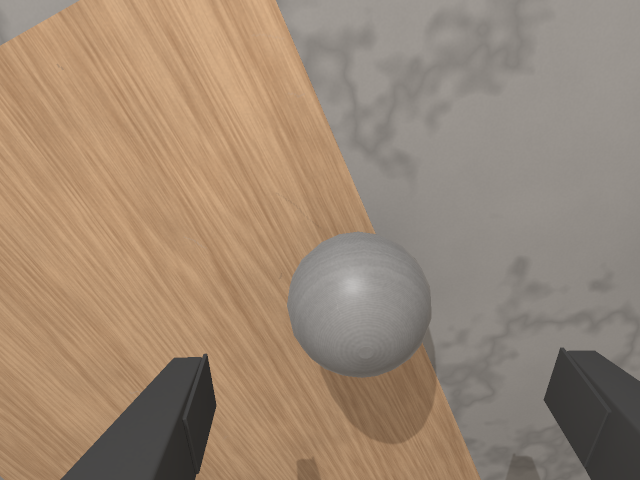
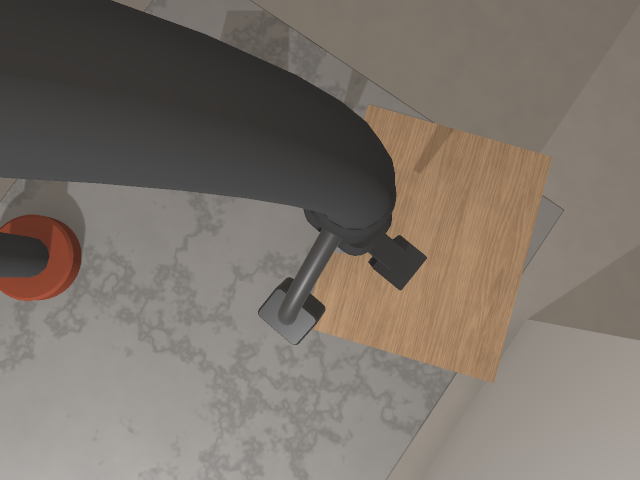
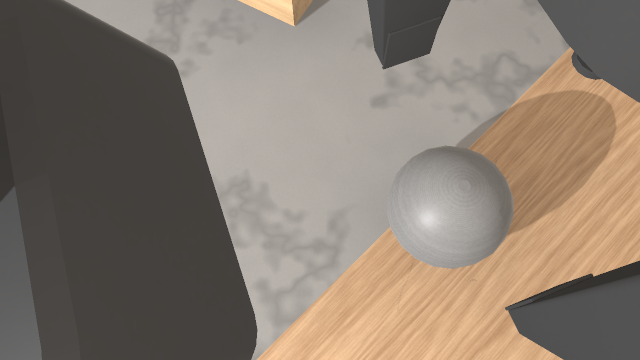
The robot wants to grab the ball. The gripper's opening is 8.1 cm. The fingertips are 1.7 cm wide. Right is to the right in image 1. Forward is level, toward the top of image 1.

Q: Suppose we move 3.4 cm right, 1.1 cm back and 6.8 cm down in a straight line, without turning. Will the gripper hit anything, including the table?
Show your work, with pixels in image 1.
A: Path of the gripper's tip: (381, 377) to (441, 268)
Height above the table: 5.5 cm to -1.3 cm
After 3.7 cm, a finger hits the ball at (287, 305).
Answer: Yes.
